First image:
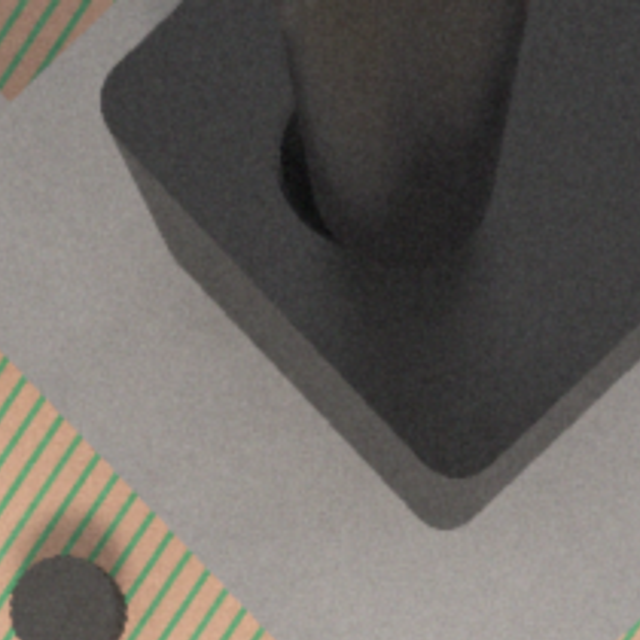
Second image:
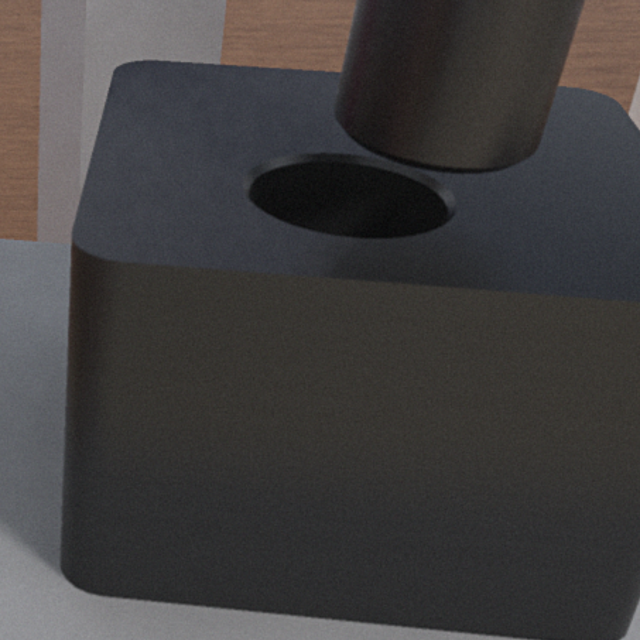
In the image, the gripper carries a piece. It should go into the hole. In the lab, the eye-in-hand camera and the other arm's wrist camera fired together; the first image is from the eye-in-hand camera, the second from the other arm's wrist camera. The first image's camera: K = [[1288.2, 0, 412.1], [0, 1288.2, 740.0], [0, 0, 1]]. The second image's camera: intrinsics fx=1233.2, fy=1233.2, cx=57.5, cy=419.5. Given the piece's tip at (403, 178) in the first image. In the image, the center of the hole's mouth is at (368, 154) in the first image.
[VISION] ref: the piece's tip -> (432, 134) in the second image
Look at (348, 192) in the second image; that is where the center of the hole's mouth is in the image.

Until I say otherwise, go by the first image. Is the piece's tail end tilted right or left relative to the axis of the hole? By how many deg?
left, 0.3 deg
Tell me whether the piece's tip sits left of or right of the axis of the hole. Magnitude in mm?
right, 6.1 mm
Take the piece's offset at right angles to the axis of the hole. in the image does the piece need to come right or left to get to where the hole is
left
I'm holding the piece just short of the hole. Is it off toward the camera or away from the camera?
It's off toward the camera.
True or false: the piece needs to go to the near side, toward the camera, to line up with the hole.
False
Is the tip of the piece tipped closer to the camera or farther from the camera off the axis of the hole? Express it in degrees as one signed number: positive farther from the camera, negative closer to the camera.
3.6
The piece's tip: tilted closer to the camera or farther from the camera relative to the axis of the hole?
farther
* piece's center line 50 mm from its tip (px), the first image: (402, 48)
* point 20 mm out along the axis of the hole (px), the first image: (365, 101)
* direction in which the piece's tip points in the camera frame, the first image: [-0.01, -0.08, 1.00]
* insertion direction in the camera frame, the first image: [-0.01, -0.02, 1.00]
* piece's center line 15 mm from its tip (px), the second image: (456, 41)
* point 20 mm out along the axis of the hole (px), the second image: (368, 72)
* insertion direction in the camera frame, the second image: [-0.03, 0.83, 0.56]
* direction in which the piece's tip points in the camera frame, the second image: [-0.06, 0.80, 0.60]
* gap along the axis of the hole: 11.4 mm
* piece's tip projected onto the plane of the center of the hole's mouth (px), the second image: (418, 202)
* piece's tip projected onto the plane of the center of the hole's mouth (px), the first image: (403, 204)
